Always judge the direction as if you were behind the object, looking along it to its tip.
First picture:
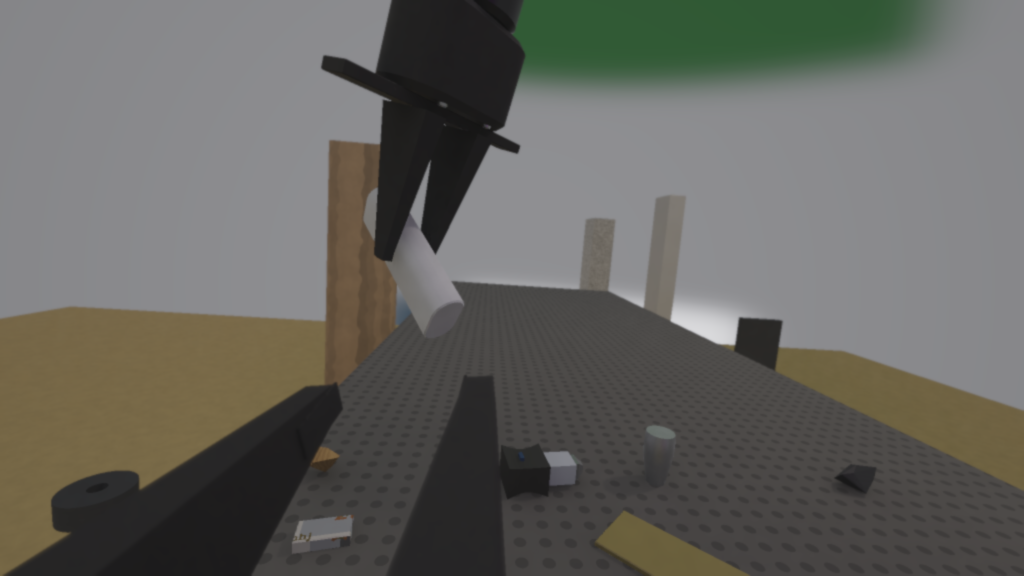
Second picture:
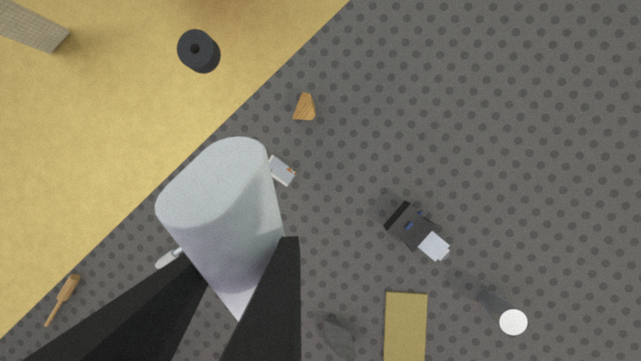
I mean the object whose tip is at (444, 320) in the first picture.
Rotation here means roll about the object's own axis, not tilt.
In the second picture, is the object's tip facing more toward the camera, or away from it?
Away
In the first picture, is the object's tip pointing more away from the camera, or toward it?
Toward
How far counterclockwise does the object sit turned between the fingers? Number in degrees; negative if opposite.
-19
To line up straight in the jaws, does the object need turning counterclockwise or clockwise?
Counterclockwise
